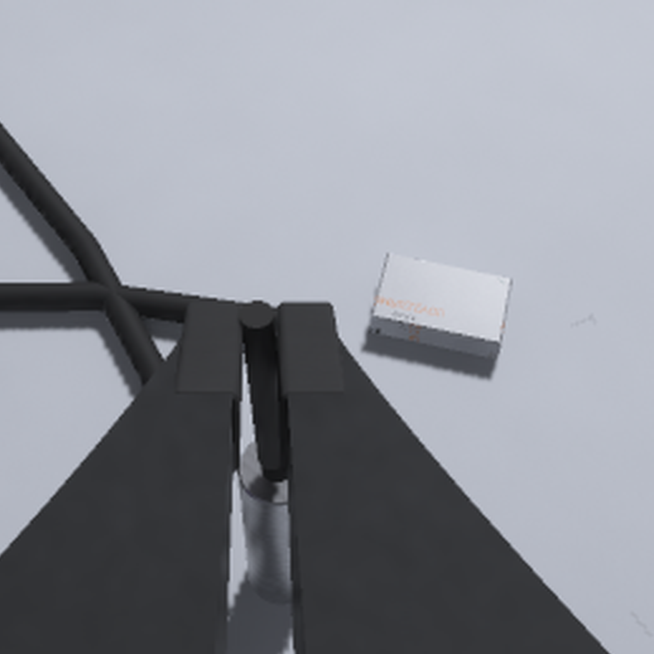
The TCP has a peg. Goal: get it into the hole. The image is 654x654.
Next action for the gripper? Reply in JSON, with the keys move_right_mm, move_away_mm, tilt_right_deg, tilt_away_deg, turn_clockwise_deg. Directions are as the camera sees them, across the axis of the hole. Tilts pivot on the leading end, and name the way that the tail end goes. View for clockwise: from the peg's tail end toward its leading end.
{"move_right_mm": 0.7, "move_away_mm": 0.0, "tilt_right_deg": 2, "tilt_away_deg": -4, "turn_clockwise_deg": 0}
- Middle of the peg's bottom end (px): (271, 456)
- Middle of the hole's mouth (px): (276, 467)
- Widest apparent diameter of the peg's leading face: 29 px
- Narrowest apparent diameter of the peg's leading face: 25 px
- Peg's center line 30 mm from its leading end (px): (259, 344)
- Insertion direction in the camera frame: [0.03, 0.60, 0.80]
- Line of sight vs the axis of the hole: 25°
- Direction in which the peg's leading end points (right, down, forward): [0.06, 0.66, 0.75]
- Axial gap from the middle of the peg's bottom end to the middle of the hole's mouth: 0.40 cm
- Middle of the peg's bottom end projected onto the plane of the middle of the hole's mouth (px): (272, 468)
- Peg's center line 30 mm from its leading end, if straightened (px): (267, 357)
